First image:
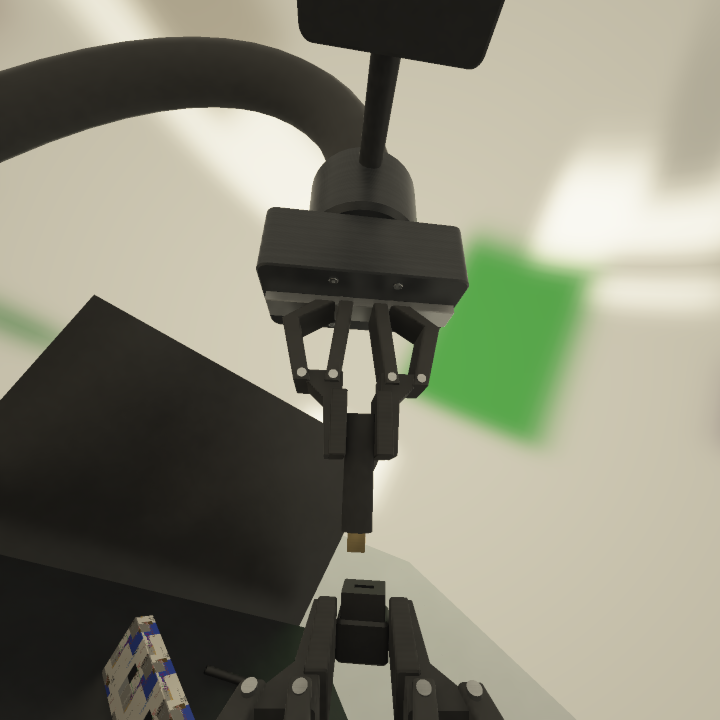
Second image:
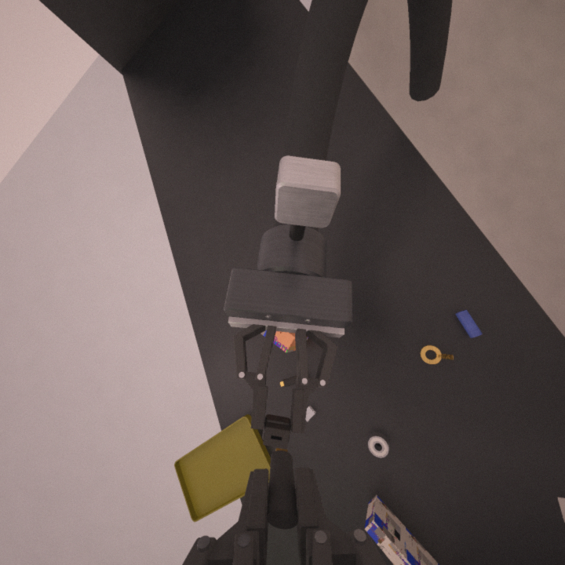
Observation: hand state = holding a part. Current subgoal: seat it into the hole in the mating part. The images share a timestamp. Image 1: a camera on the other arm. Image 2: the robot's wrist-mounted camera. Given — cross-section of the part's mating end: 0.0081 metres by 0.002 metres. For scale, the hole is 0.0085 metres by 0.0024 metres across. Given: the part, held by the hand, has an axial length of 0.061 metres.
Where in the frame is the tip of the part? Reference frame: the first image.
(355, 551)

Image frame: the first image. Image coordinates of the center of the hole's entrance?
(364, 586)

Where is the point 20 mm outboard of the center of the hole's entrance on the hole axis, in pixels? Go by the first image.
(365, 535)

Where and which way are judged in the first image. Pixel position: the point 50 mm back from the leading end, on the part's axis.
(359, 436)

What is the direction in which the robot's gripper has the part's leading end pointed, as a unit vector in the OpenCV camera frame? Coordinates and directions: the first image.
[-0.03, 0.97, -0.23]

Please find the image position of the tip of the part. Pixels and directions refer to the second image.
(281, 450)

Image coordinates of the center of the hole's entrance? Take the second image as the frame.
(276, 437)

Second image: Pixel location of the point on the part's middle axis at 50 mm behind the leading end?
(282, 501)

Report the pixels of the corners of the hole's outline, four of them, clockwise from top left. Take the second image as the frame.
(271, 435), (282, 437), (281, 440), (270, 438)

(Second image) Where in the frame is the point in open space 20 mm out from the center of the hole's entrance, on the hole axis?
(275, 451)

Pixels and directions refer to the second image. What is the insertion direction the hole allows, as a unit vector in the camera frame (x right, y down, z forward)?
[-0.03, 0.18, 0.98]

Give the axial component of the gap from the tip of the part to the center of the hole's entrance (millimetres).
12.6 mm

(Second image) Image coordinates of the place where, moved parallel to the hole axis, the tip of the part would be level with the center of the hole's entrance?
(281, 441)

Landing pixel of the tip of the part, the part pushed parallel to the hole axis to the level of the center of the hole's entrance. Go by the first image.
(354, 583)

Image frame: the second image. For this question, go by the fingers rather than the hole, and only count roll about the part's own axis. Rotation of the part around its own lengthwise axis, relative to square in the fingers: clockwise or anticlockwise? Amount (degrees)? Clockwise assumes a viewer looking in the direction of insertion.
clockwise, 9.5°

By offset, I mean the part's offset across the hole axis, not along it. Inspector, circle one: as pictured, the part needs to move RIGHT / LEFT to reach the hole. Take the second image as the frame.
Left

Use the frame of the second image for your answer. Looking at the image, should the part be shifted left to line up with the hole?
Yes

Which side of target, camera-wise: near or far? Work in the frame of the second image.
Far.
